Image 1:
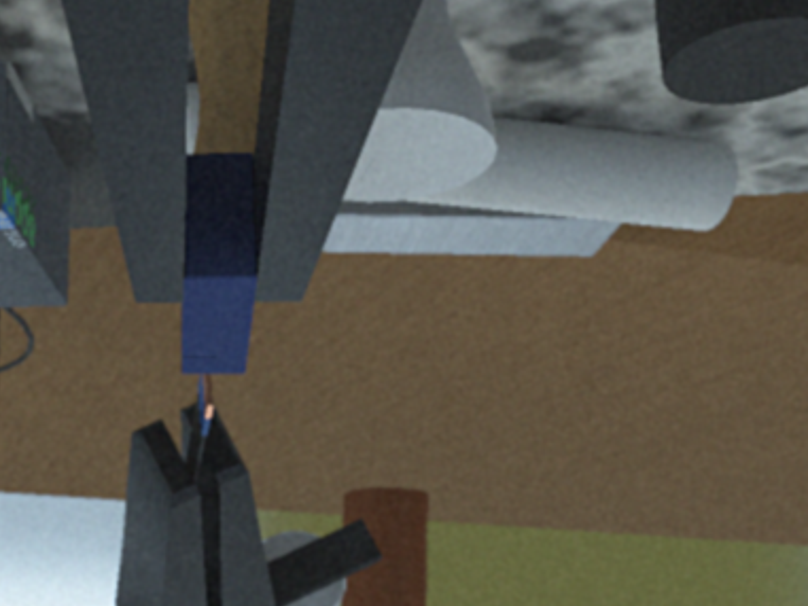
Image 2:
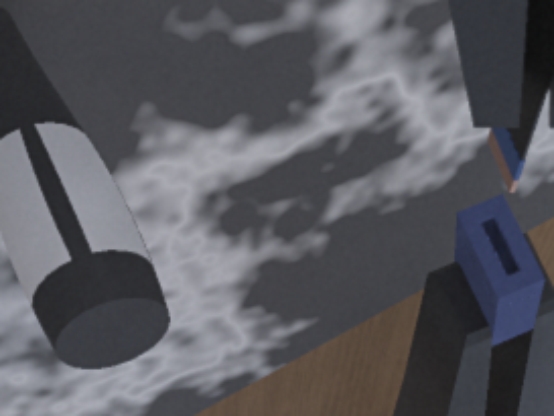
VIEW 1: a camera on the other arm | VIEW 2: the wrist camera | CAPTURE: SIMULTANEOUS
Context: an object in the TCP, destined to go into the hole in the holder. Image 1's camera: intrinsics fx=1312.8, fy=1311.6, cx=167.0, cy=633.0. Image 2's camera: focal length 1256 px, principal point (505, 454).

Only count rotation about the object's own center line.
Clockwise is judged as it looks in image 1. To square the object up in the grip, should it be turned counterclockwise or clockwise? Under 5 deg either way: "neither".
Counterclockwise
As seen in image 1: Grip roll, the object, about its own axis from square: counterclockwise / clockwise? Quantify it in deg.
Clockwise, 22 deg
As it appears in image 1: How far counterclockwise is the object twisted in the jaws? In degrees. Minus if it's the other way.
-22
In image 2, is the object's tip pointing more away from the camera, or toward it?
Away
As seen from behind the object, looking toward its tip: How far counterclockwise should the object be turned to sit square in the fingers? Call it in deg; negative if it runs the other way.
-22
